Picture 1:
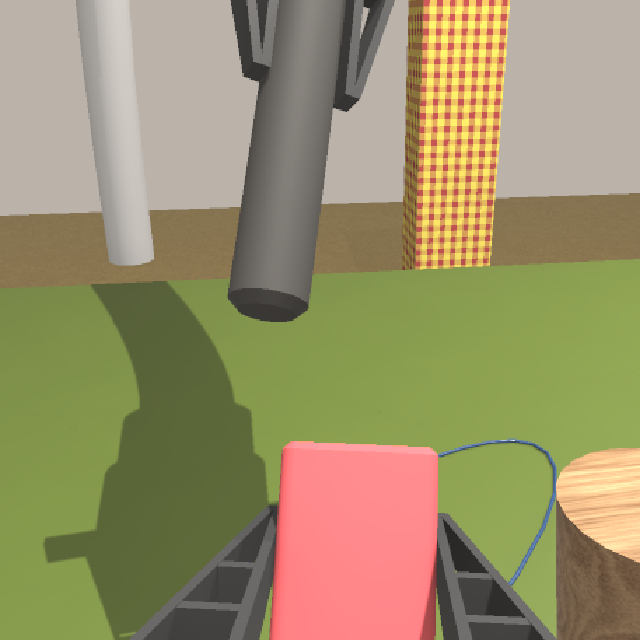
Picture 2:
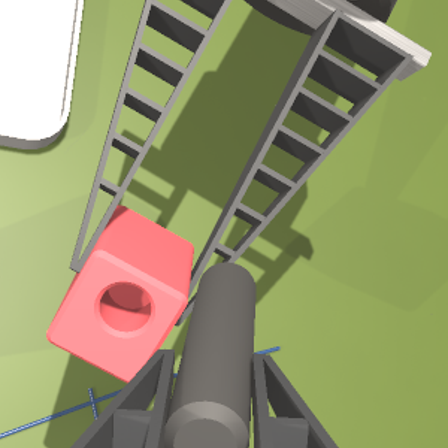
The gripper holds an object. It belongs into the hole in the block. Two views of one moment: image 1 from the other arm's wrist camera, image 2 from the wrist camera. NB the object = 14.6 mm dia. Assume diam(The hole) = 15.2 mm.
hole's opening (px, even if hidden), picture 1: [357, 450]
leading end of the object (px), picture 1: [266, 313]
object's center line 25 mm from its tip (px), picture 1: [284, 185]
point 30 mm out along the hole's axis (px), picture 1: [363, 315]
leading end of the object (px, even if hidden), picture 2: [227, 286]
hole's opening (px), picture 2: [124, 310]
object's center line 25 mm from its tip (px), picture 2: [221, 328]
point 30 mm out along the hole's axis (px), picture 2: [109, 361]
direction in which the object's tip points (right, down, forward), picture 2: [0.09, -0.27, 0.96]
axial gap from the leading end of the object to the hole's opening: 20.4 mm
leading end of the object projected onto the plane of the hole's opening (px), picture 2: [227, 257]
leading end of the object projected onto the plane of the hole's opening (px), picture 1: [258, 426]
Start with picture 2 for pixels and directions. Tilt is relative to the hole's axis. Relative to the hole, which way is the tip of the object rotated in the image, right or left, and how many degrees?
Right, 3 degrees
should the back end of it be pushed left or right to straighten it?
right
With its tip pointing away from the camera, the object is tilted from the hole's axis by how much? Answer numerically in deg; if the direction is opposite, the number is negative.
1
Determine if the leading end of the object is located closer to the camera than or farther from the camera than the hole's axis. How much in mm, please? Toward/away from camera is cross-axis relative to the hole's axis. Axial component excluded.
21.3 mm closer
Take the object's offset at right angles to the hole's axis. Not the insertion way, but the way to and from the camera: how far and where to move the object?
21.3 mm farther from the camera
